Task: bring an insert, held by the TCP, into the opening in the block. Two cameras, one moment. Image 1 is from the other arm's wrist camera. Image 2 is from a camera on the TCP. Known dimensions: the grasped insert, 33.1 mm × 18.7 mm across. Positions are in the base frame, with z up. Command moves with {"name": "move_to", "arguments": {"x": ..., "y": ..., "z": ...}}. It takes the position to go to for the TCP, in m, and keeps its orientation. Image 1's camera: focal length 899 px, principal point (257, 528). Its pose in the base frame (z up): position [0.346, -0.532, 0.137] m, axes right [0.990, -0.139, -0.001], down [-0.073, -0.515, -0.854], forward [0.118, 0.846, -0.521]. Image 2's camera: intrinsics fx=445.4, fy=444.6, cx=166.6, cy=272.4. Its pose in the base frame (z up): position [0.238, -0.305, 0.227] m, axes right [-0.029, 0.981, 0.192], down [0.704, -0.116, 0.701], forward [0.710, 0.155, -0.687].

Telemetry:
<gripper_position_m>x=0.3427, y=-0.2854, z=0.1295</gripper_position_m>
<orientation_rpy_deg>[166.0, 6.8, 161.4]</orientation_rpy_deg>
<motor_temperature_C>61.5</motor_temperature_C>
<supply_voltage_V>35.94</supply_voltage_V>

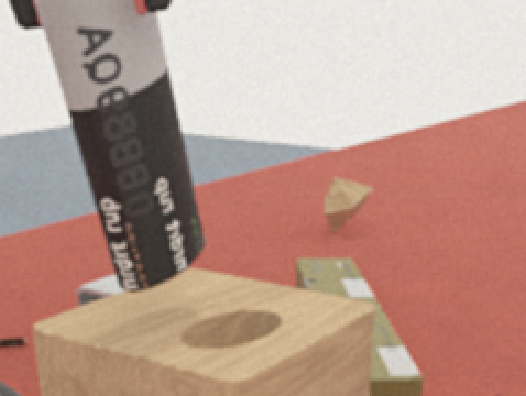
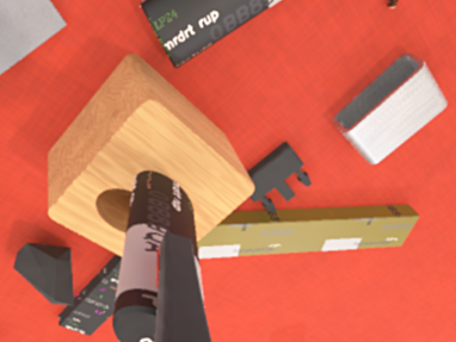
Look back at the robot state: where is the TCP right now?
x=0.3427, y=-0.2854, z=0.1295

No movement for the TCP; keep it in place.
{"name": "move_to", "arguments": {"x": 0.3427, "y": -0.2854, "z": 0.1295}}

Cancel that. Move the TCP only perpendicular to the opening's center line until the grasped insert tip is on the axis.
{"name": "move_to", "arguments": {"x": 0.3606, "y": -0.2999, "z": 0.1295}}
